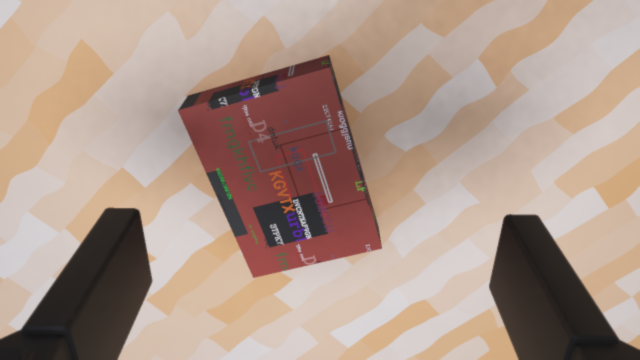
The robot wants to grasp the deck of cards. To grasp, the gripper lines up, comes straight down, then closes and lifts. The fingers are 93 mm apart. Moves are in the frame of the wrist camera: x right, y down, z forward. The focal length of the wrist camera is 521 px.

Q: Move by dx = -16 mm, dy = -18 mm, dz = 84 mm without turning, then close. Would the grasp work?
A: Yes
